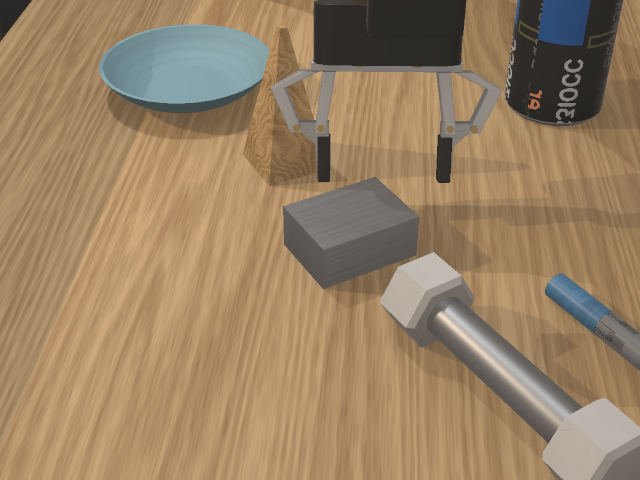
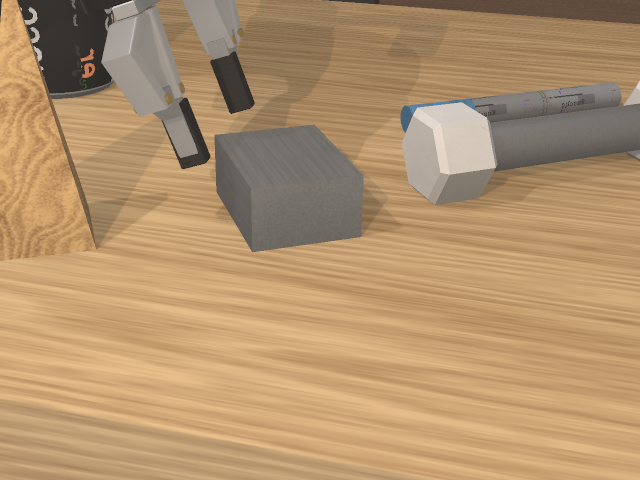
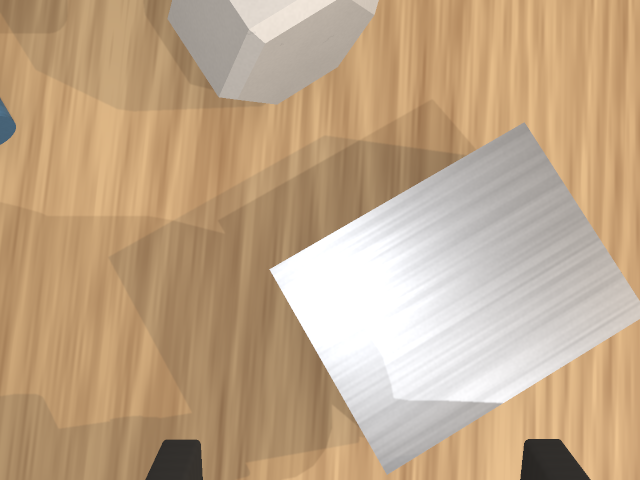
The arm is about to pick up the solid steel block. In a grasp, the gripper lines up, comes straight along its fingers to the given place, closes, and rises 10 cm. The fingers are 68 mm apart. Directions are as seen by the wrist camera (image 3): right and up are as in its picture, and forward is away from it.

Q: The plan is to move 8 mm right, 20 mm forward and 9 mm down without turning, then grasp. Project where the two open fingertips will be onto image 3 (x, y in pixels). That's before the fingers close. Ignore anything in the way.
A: (253, 464) and (523, 464)

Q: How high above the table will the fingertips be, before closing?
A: 8 mm

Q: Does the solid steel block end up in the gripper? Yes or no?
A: No

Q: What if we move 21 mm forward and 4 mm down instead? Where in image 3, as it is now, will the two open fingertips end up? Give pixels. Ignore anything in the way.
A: (221, 444) and (488, 444)
